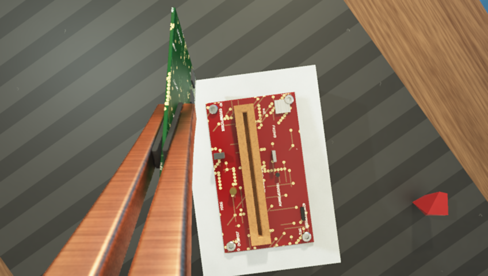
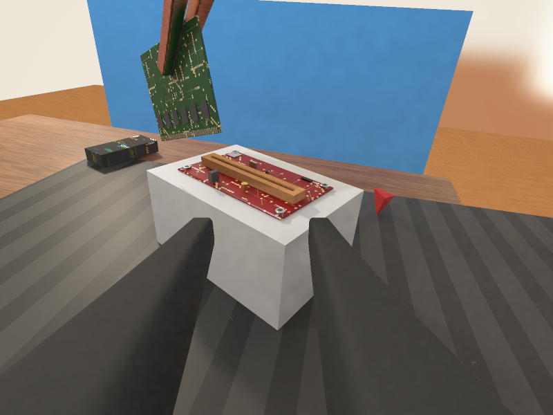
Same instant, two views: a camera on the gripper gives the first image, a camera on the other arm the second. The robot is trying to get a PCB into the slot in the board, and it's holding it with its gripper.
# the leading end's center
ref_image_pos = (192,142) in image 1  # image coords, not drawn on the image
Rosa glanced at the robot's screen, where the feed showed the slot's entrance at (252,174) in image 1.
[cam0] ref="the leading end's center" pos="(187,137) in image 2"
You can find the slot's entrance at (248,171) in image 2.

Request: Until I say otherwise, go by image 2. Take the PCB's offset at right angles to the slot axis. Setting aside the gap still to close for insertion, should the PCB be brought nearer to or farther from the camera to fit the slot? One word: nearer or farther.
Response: farther
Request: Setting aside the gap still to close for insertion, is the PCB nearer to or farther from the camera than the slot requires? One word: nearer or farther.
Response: nearer
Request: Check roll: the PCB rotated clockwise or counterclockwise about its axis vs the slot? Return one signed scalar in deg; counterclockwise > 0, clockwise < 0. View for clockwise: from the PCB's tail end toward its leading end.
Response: -6.3
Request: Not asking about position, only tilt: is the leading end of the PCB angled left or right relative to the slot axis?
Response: right
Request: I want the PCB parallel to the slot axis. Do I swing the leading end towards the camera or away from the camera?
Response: away
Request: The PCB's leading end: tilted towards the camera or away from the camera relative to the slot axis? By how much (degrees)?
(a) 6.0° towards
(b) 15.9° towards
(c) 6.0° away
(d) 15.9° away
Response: b
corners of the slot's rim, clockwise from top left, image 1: (242,114), (246,113), (262,235), (258,235)
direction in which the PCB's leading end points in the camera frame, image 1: [0.01, 0.32, 0.95]
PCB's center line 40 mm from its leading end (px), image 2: (174,79)
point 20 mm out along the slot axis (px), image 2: (249,147)
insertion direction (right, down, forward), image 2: [-0.06, 0.87, 0.48]
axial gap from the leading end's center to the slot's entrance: 2.79 cm
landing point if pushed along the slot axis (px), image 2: (190,172)
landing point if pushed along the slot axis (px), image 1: (199,142)
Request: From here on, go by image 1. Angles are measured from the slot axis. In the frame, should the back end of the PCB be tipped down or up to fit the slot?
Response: down
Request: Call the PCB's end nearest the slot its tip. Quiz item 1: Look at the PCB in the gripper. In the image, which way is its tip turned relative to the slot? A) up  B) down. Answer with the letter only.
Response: B
